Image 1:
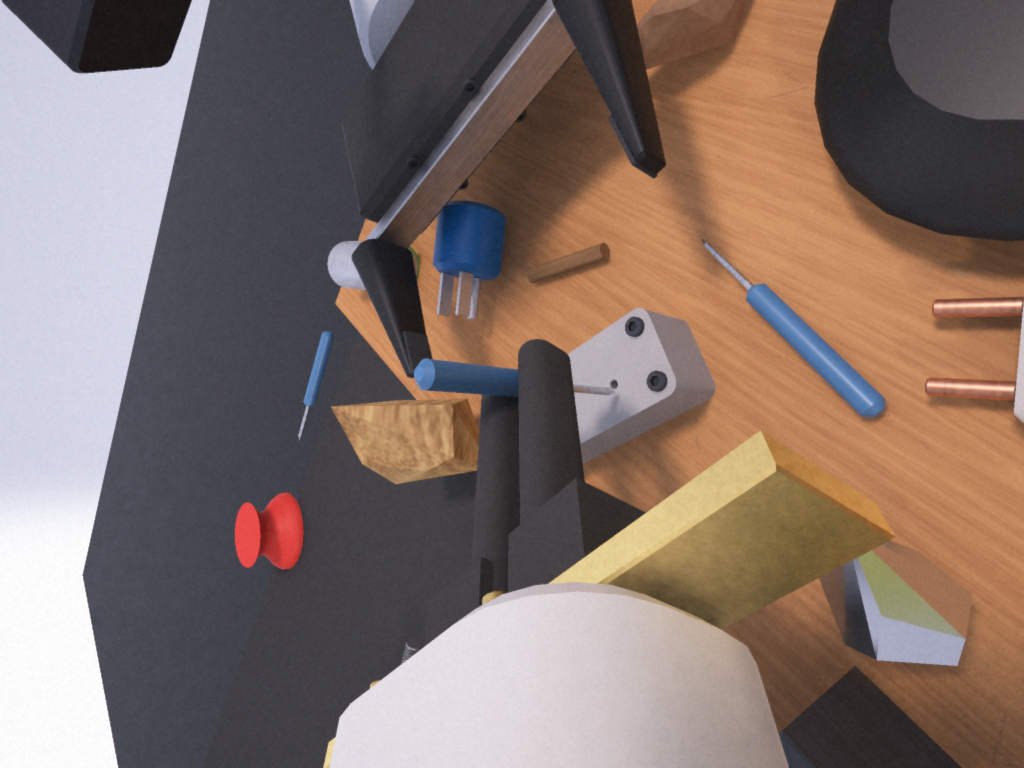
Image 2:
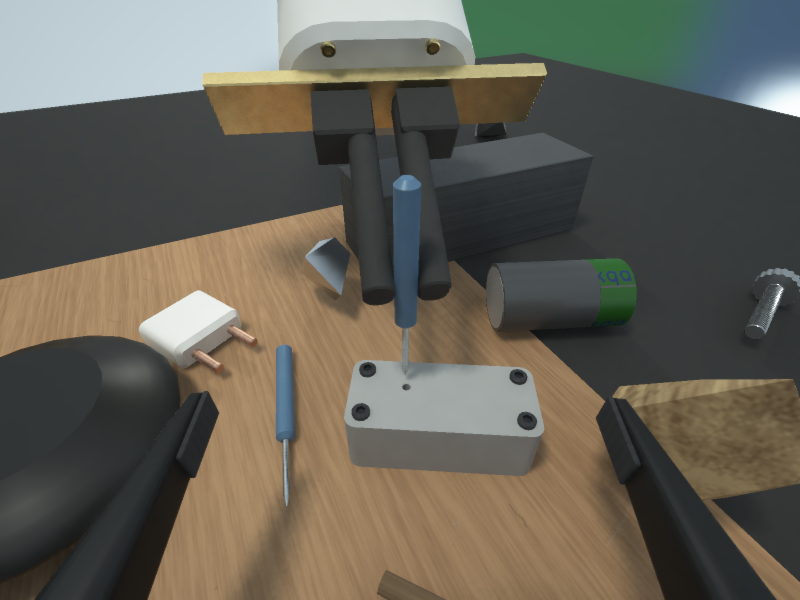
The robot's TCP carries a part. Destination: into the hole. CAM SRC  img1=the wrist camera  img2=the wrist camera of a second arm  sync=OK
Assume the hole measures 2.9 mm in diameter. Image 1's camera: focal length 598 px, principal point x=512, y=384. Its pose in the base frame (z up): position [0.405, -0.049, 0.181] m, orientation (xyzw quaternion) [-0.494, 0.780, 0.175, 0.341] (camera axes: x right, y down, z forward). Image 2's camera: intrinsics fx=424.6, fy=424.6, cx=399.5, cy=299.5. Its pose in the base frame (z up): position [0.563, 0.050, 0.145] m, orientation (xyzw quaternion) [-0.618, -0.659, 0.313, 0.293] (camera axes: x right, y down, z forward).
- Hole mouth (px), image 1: x=613, y=384
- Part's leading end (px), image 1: x=614, y=392
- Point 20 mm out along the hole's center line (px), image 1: x=573, y=380
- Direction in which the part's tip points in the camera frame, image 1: [0.71, 0.06, 0.71]
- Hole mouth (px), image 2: x=406, y=386
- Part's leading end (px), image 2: x=405, y=375
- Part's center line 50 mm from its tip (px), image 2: x=406, y=260
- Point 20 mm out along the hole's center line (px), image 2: x=407, y=347
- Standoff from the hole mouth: 2.3 mm
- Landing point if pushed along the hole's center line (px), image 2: x=404, y=379
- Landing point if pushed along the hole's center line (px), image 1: x=618, y=392
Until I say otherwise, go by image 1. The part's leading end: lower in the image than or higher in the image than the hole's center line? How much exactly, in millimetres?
Lower, 2.3 mm
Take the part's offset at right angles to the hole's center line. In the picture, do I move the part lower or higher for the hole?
Move it higher in the picture.
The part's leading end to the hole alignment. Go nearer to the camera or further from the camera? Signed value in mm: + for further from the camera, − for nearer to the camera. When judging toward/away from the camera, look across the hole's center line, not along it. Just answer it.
2.3
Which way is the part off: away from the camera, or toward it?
toward
